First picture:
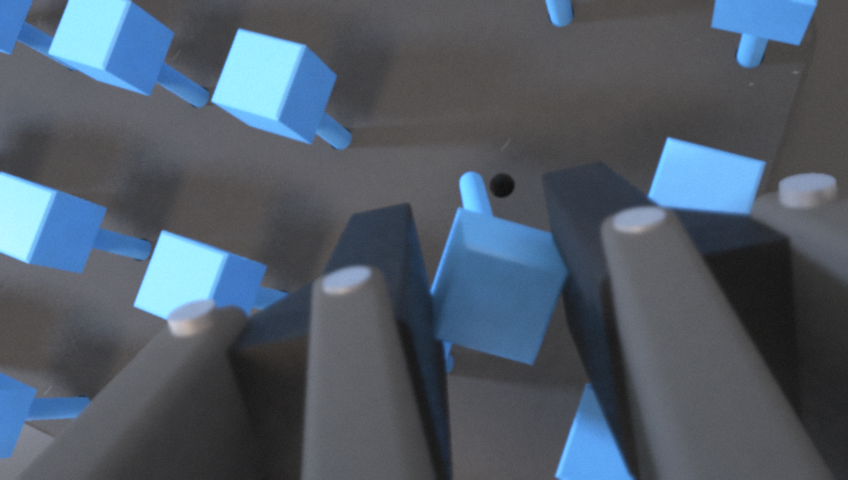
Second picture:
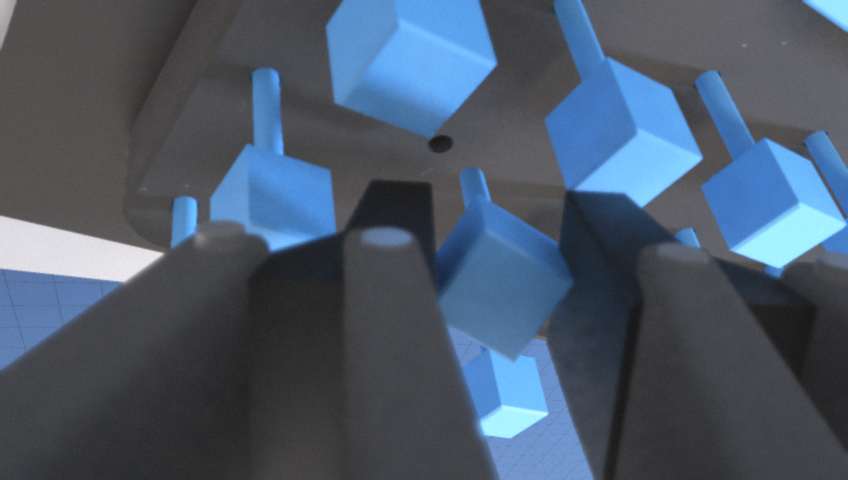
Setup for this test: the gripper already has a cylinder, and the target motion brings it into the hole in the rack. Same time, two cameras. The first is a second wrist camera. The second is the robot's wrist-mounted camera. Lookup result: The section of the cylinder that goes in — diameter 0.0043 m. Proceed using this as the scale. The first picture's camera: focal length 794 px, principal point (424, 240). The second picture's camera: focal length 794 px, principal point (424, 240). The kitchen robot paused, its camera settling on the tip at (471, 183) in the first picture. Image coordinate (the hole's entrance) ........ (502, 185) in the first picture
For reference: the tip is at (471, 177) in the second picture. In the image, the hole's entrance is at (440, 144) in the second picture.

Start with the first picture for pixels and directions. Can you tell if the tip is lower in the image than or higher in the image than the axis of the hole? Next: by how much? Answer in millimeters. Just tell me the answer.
1.6 mm lower
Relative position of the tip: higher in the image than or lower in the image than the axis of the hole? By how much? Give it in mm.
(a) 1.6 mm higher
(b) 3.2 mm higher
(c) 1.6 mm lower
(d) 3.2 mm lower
c
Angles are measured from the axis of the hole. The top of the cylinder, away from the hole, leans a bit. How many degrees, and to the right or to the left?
14° to the right
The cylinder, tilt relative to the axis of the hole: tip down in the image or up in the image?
up
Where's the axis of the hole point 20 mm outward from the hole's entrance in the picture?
(481, 157)
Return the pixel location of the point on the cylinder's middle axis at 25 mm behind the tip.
(482, 228)
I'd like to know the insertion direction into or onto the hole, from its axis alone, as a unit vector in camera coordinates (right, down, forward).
[0.27, 0.17, 0.95]
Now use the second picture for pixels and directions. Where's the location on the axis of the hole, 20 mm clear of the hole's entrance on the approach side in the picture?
(458, 227)
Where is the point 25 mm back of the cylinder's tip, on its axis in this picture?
(482, 222)
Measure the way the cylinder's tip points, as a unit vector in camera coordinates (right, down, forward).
[-0.01, -0.35, 0.94]
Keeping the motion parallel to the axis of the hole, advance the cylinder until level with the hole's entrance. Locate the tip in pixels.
(462, 139)
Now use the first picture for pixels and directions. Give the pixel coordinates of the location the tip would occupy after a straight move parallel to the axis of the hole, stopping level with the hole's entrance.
(482, 194)
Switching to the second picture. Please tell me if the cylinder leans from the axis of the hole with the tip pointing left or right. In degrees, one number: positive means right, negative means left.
1
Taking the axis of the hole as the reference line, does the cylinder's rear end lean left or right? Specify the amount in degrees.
1 degree left
